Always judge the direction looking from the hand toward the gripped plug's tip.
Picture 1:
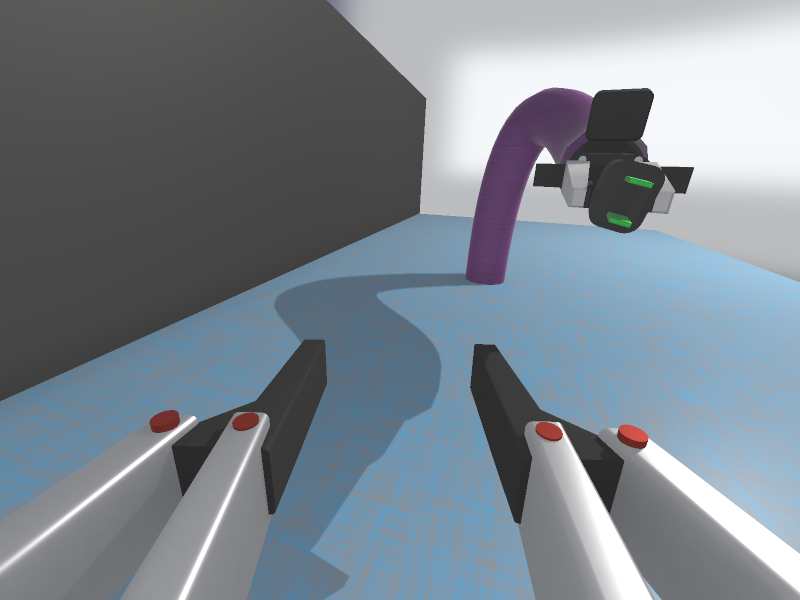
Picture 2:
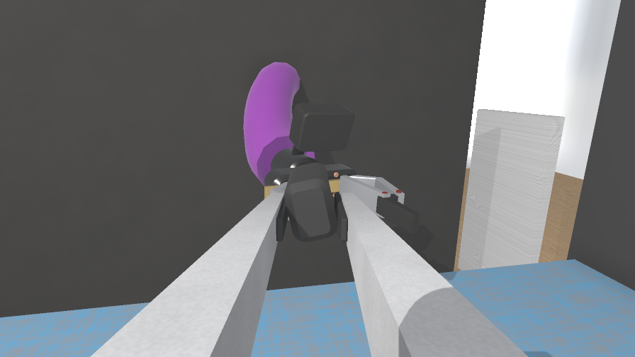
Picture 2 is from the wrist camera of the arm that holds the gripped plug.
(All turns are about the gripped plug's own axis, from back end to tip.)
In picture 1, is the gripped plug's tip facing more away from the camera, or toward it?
Toward
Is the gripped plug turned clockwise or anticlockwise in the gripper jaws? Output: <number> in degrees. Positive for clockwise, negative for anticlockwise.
-13
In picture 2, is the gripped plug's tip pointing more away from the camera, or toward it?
Away
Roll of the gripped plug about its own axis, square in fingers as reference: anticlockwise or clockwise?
Anticlockwise
